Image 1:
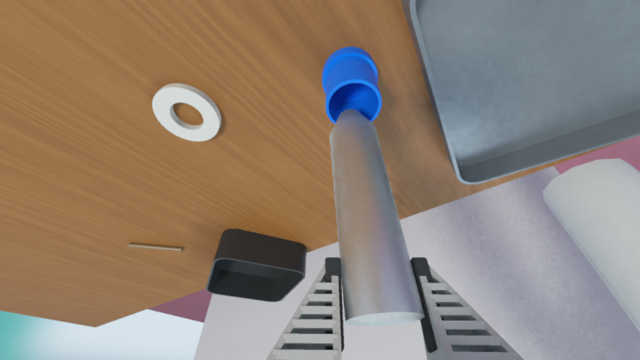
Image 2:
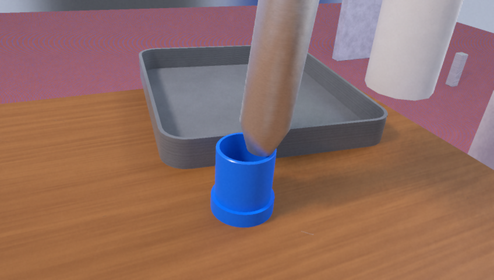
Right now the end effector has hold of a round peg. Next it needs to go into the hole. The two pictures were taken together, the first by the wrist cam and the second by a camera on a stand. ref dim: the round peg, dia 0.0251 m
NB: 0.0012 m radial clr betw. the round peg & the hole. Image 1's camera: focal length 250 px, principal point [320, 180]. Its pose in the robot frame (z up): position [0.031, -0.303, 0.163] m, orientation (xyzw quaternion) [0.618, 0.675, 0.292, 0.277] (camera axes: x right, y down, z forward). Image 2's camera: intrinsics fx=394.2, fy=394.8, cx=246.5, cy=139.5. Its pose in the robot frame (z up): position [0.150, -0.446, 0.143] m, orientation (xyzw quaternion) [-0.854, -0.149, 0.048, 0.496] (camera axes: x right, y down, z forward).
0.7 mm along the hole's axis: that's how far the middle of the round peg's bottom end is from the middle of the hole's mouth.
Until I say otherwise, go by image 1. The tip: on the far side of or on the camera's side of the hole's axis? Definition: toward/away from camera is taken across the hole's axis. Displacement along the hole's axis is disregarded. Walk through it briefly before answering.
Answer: Image 1: tip at [349, 118], hole at [353, 106]
Image 2: tip at [259, 149], hole at [246, 147]
Let g be the gap along the axis, d the offset away from image 1's camera, and s the offset to the right in image 1
s ≈ -2.8 mm
In image 1 it looks 6.2 mm out along the axis: 0.53 g + 0.85 d + 0.02 s = 6.2
In image 2 it looks -0.8 mm out along the axis: 0.86 g + 0.01 d + 0.52 s = -0.8
Solving: g = 0.7 mm, d = 6.9 mm
So: Far side
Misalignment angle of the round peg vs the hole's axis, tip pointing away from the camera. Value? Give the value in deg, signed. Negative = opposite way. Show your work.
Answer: Tip at [349, 118]
50 mm back along its center line: [361, 189]
If it were straight, that would be at [357, 183]
The difference has a component of 6.1 px away from the camera
At about 1.46 px/mm, that's 6.1 / 1.46 = 4.2 mm
Its back end leans asin(4.2 / 50) = 5° that way, so its tip points towards the camera
So: -5
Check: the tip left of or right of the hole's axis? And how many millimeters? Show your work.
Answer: Tip at [349, 118], hole at [353, 106]
Gap along the axis ≈ 0.7 mm
Pushed straight in, it lands at [349, 117]
Its miss has a component of 5.1 px left
Scale that way ≈ 1.79 px/mm
Offset = 5.1 / 1.79 = 2.8 mm
So: Left, 2.8 mm
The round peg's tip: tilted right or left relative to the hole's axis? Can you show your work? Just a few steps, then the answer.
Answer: Tip at [349, 118]
50 mm back along its center line: [361, 189]
If it were straight, that would be at [357, 183]
The difference has a component of 3.7 px right
At about 2.28 px/mm, that's 3.7 / 2.28 = 1.6 mm
Its back end leans asin(1.6 / 50) = 2° that way, so its tip points left
So: Left
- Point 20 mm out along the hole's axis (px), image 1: [356, 128]
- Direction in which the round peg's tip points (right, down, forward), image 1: [-0.03, -0.79, 0.62]
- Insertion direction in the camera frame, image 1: [0.01, -0.74, 0.68]
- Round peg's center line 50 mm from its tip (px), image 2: [278, 52]
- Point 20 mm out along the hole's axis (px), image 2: [249, 111]
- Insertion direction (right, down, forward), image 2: [-0.07, 0.86, 0.50]
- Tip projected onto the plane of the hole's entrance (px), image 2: [259, 150]
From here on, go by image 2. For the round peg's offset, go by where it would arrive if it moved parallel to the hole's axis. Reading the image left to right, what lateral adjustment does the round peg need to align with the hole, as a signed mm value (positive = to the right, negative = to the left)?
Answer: -7.0 mm
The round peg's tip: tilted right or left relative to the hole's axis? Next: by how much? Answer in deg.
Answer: Left, 5°
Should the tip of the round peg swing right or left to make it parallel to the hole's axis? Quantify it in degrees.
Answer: Right, 5°
